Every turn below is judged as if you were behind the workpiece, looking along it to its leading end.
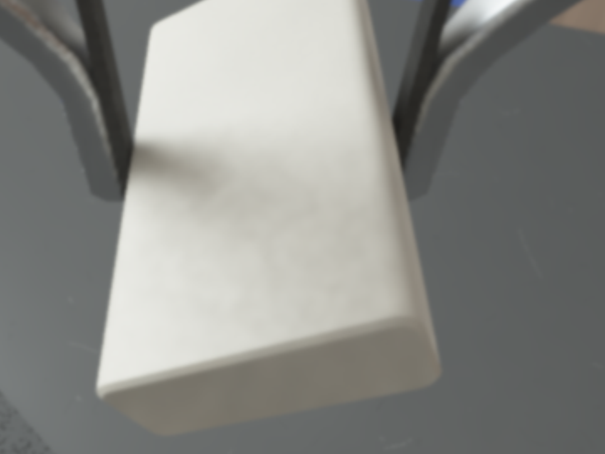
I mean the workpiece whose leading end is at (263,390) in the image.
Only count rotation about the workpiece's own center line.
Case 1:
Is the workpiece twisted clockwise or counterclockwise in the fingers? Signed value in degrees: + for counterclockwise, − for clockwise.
-25

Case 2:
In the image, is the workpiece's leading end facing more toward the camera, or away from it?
toward
